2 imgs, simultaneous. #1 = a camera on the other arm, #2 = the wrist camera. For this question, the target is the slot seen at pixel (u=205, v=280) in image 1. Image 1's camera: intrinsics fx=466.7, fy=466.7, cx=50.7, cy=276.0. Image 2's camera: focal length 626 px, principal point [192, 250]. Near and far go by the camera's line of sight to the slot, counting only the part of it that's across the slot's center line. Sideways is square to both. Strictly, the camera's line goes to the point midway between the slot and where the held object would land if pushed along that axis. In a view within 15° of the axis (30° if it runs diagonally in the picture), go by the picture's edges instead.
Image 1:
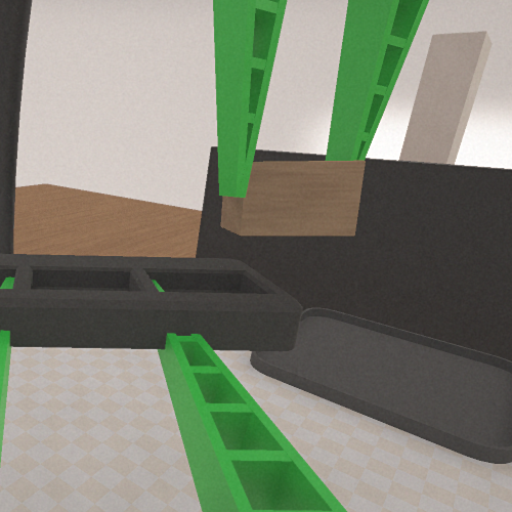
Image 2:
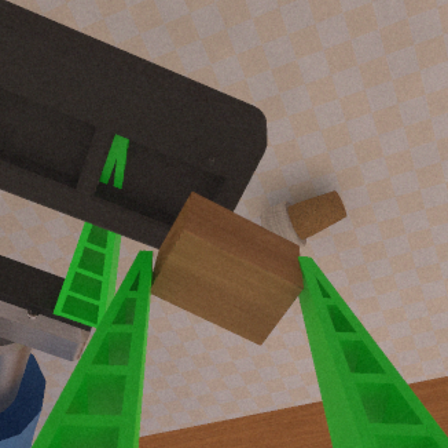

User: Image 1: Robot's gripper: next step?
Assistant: Swing the grasped block's back end 4° to the right and 3° toward the viewer, pivoting on its leading end. Roll it 5° anticlockwise, as seen from its back end. Shift the grasped block 22.9 mm to the left and 11.2 mm toward the viewer. Then guide it straight in.
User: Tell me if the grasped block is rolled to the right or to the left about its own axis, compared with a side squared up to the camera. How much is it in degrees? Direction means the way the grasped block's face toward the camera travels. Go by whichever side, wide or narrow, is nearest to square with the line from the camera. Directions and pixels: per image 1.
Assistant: right, 22°
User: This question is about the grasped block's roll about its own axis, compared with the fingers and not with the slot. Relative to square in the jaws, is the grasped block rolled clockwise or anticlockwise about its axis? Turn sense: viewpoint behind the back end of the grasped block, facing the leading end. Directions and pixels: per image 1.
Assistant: clockwise
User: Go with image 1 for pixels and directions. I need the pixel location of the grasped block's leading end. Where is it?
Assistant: [282, 231]
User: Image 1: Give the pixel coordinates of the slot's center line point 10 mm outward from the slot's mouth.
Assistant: [208, 253]
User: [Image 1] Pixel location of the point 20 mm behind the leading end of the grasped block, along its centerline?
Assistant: [288, 173]
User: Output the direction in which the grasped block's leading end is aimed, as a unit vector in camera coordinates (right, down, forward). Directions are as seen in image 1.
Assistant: [0.01, 0.97, 0.23]
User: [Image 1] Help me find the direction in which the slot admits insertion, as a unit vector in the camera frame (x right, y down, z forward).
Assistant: [-0.03, 0.95, 0.31]
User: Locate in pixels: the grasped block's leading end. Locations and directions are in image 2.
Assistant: [228, 247]
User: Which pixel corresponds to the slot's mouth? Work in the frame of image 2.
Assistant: [158, 189]
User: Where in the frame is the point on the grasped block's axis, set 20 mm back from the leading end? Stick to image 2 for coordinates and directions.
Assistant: [224, 282]
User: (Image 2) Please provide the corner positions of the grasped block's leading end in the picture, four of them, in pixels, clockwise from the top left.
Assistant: [192, 190], [299, 245], [260, 299], [158, 249]
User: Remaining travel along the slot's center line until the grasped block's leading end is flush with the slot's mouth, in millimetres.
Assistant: 18.5 mm
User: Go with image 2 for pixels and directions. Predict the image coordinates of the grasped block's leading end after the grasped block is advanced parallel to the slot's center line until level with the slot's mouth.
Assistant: [230, 215]
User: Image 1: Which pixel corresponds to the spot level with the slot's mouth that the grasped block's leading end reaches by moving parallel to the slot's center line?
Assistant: [273, 280]
